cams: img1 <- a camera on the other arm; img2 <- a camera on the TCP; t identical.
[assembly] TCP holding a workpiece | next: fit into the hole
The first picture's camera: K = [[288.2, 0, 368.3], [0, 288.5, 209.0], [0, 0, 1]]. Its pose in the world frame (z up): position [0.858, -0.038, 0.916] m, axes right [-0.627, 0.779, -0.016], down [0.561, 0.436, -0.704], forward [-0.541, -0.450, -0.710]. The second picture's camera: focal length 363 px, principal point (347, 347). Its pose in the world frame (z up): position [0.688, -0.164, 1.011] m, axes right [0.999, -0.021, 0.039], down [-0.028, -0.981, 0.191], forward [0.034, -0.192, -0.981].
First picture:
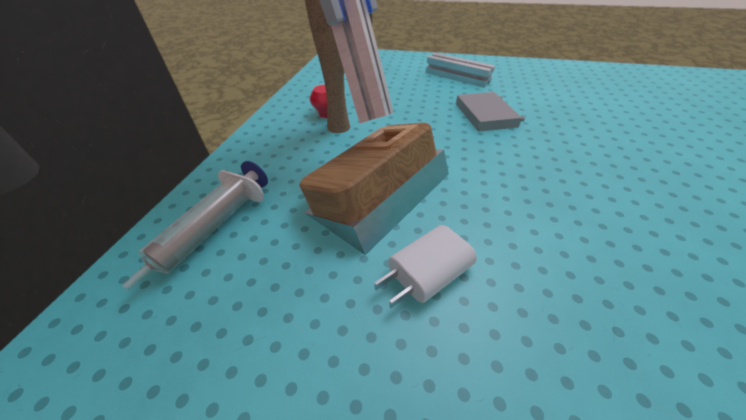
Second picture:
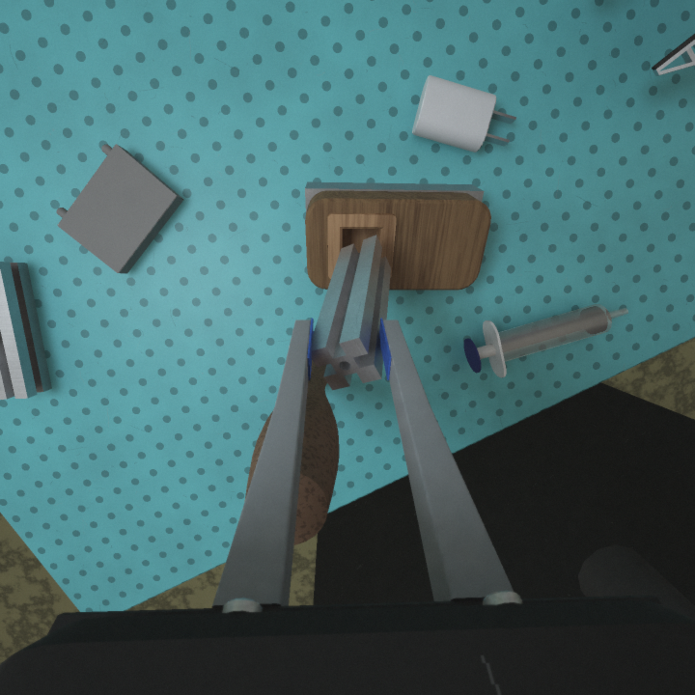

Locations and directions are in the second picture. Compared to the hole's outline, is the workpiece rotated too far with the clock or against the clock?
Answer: against
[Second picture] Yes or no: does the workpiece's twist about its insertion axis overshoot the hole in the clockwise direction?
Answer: No
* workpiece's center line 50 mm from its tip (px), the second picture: (355, 313)
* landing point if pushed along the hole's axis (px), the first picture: (382, 136)
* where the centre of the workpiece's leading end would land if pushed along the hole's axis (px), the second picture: (364, 250)
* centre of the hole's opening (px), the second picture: (361, 248)
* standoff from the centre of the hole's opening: 14 mm
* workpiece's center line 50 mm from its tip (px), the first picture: (356, 42)
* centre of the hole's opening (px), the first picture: (384, 135)
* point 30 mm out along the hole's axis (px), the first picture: (372, 94)
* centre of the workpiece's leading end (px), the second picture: (366, 258)
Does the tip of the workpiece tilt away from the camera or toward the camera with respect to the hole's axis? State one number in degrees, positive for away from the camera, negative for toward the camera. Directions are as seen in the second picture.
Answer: -4.8
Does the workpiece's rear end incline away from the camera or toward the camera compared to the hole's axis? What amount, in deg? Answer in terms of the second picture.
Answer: away, 4.8°
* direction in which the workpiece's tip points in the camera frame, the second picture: [0.13, -0.64, 0.75]
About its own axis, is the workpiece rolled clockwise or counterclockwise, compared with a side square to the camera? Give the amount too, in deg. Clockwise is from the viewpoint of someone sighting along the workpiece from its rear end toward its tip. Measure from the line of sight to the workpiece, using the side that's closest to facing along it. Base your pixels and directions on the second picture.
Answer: counterclockwise, 33.7°
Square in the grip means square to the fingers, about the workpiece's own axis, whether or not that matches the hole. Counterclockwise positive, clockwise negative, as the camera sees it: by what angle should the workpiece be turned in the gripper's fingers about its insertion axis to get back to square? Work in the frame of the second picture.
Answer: -26.6°
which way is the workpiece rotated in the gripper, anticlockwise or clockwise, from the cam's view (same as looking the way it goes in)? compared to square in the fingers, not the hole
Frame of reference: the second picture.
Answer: anticlockwise
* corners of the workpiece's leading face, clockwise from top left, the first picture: (359, 123), (369, 120), (393, 112), (386, 115)
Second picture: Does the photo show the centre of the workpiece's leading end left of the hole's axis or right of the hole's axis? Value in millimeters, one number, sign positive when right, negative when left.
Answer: 2
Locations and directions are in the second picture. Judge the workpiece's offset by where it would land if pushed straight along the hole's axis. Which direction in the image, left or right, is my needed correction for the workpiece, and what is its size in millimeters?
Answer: Left, 2 mm
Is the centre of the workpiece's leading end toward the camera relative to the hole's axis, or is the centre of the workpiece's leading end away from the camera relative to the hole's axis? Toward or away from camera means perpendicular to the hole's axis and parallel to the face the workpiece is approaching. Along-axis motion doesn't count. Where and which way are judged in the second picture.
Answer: away
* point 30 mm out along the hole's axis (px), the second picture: (365, 268)
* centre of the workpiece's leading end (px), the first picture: (377, 118)
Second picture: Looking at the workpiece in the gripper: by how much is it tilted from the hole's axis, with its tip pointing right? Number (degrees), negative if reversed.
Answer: 10.8
